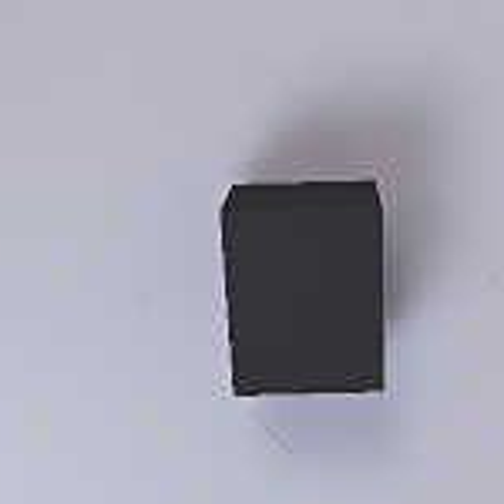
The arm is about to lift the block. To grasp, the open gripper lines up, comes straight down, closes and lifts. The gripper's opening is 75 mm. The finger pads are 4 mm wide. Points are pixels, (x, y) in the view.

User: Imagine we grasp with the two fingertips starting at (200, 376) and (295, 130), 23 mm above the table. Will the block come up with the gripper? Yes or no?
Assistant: No
